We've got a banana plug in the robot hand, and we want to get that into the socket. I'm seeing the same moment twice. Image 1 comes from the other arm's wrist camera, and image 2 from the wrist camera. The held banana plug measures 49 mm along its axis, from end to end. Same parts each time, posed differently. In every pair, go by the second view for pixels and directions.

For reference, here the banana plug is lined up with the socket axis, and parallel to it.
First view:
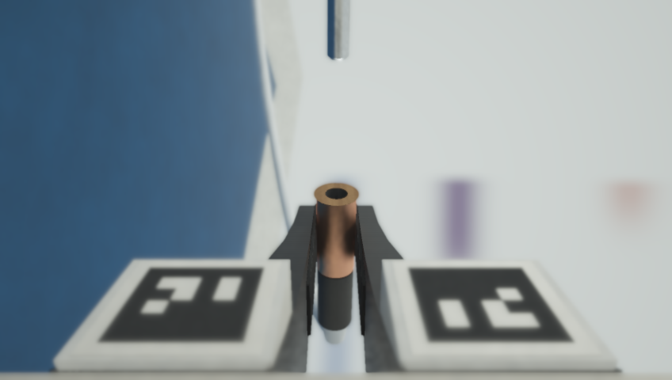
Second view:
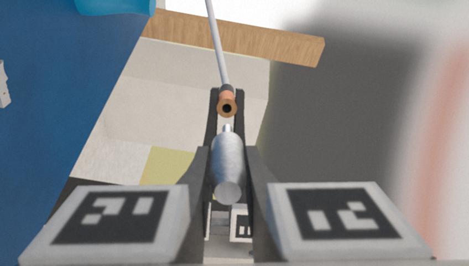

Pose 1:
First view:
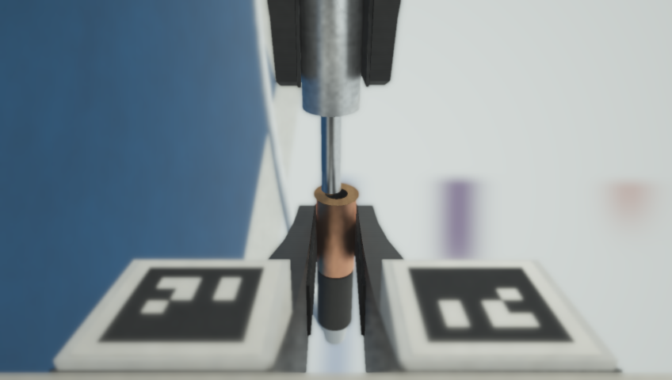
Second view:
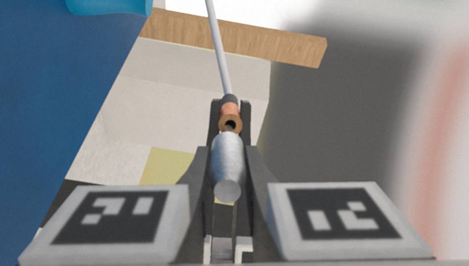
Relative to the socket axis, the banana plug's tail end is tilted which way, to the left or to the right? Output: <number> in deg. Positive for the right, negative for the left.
0

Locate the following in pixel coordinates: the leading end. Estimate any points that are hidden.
[227, 129]

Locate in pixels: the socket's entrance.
[230, 125]

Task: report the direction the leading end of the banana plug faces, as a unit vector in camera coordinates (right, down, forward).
[-0.02, -0.33, 0.94]

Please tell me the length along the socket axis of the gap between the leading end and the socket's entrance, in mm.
1.3 mm

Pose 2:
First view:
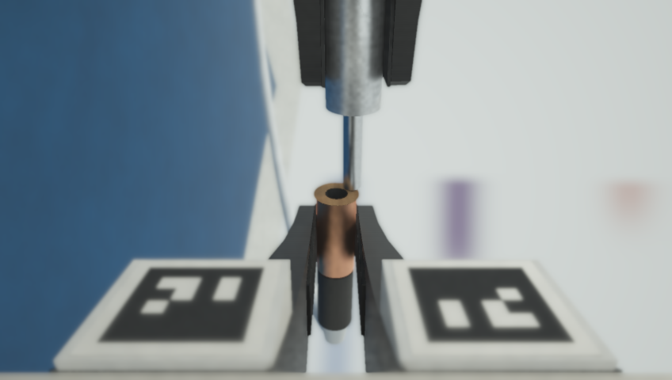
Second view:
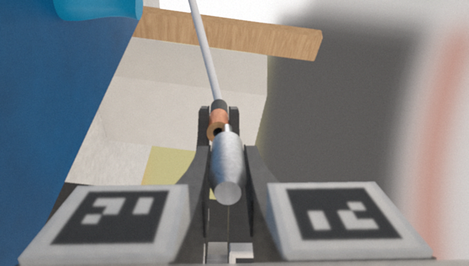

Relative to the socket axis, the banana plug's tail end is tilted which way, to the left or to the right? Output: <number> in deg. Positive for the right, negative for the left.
-1

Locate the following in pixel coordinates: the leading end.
[227, 128]

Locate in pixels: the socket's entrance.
[218, 132]

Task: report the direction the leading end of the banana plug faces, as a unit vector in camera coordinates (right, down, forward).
[-0.02, -0.35, 0.94]

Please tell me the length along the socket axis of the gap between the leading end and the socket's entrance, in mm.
0.2 mm
